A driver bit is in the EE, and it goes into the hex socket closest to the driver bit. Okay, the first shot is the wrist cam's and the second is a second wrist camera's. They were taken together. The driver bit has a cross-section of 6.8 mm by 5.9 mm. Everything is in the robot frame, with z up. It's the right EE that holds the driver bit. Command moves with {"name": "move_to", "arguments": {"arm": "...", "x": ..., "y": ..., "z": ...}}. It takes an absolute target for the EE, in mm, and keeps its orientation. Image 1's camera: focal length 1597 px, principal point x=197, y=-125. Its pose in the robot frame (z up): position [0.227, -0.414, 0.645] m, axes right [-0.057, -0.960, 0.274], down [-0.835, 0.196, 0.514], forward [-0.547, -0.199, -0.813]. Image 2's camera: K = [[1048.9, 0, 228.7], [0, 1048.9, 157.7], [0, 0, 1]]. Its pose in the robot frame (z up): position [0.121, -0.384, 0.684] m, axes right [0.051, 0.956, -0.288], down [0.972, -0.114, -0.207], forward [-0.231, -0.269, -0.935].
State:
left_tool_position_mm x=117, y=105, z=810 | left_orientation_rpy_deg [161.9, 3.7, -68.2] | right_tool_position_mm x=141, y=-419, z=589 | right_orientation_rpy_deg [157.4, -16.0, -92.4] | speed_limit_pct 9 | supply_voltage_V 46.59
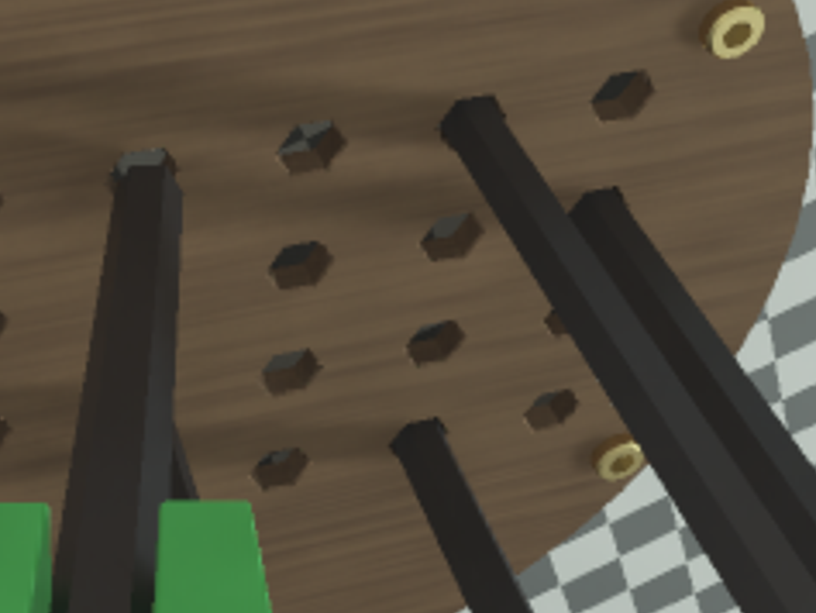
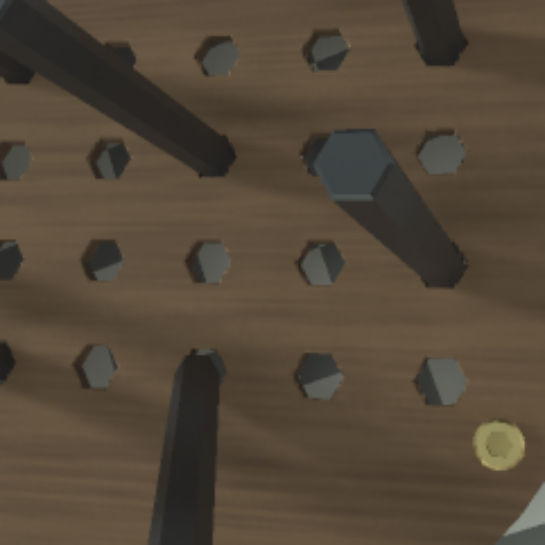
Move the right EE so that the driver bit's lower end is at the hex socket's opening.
{"name": "move_to", "arguments": {"arm": "right", "x": 141, "y": -419, "z": 587}}
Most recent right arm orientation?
[157.4, -16.0, -92.4]
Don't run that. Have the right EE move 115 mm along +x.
{"name": "move_to", "arguments": {"arm": "right", "x": 256, "y": -419, "z": 589}}
